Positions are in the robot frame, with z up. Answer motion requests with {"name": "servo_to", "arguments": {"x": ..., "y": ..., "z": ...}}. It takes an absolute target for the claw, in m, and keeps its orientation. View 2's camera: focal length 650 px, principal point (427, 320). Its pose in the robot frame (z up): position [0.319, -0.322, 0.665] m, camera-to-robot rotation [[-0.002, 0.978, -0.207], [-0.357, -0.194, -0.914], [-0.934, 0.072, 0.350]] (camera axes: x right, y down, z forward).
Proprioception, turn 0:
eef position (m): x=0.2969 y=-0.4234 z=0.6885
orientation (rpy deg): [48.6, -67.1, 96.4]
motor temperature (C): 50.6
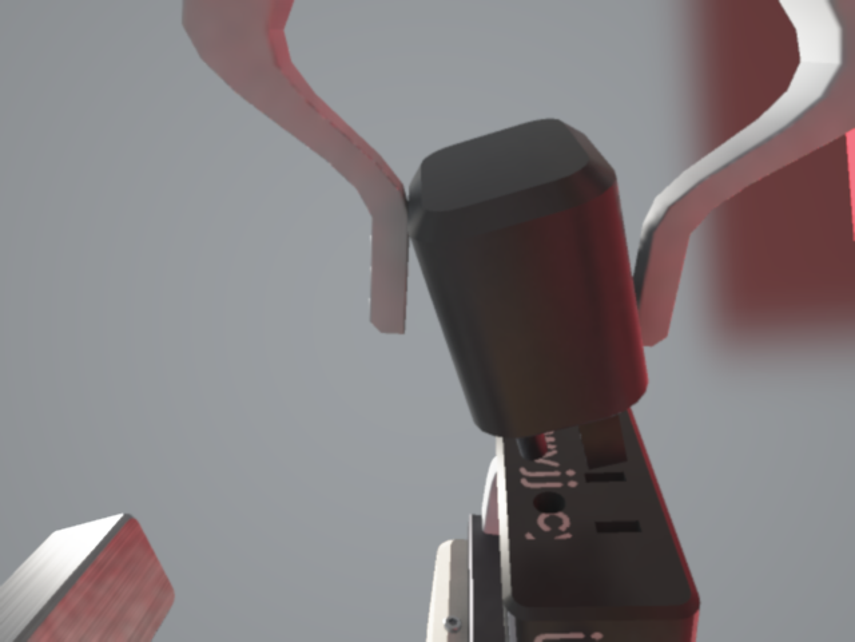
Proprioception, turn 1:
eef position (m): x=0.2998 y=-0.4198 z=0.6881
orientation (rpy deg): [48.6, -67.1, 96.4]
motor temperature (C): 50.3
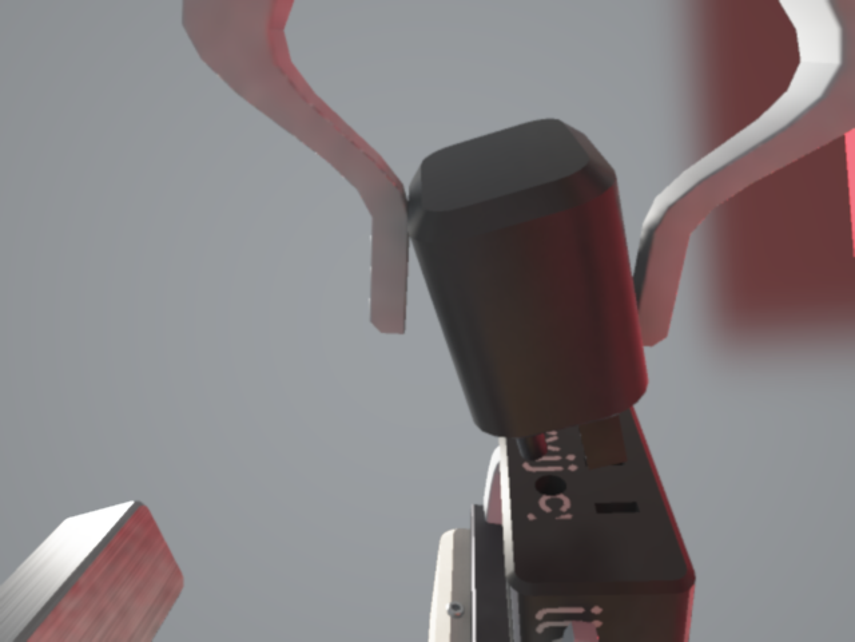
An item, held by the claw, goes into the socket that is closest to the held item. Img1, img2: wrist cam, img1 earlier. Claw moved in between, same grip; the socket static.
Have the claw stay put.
{"name": "servo_to", "arguments": {"x": 0.2998, "y": -0.4198, "z": 0.6881}}
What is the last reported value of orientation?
[48.6, -67.1, 96.4]
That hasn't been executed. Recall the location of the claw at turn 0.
x=0.2969 y=-0.4234 z=0.6885
